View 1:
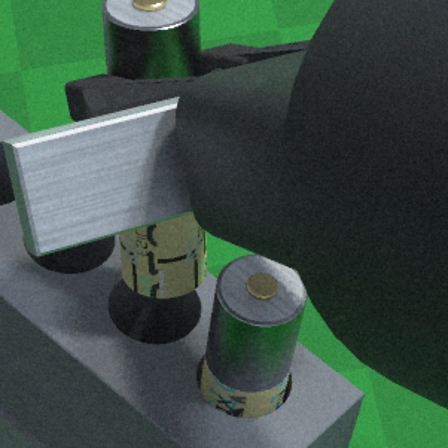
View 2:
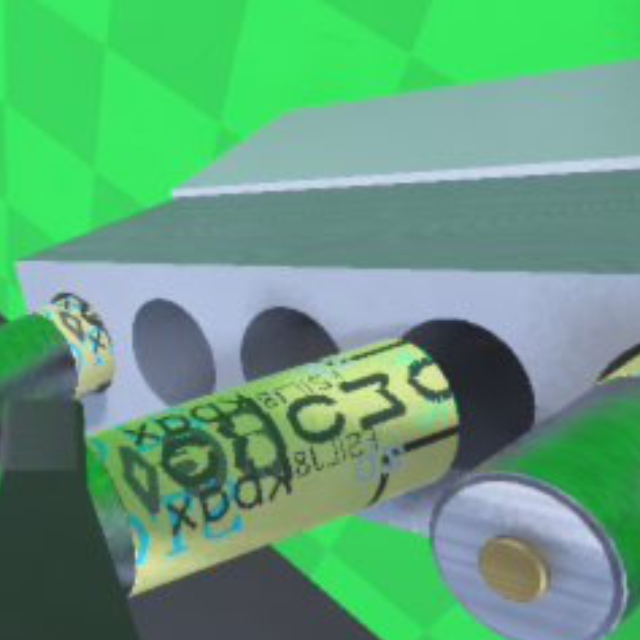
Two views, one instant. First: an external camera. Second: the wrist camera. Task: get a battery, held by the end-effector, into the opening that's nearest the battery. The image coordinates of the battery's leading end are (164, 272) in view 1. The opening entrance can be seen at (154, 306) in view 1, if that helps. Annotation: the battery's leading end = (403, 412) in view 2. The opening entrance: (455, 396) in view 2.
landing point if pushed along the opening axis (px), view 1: (161, 301)
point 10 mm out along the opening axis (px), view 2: (405, 427)
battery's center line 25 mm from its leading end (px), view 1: (159, 177)
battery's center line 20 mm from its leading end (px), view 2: (263, 461)
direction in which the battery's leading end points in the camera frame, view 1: [-0.01, 0.74, 0.68]
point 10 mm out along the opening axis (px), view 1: (157, 278)
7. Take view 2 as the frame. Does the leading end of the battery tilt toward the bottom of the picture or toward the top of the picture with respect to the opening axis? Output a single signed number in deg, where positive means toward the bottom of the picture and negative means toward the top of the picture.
11
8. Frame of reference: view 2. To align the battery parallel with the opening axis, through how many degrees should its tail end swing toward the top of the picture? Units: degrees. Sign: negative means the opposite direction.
-11
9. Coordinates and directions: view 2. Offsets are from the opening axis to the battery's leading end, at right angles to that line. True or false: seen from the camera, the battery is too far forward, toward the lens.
True
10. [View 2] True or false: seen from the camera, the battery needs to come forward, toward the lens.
False
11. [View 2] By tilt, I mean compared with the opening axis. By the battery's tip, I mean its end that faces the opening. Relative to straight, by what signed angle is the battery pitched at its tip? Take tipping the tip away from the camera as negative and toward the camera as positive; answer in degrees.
+8°
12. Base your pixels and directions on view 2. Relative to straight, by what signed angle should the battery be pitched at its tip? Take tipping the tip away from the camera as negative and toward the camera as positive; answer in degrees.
-8°
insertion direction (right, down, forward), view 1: [-0.13, 0.58, 0.80]
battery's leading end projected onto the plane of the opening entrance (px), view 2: (454, 381)
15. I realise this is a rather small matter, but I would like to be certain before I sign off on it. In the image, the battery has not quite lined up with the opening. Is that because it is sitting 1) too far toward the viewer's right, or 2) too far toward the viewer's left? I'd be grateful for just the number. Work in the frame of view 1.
1
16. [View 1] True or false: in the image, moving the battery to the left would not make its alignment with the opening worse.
True
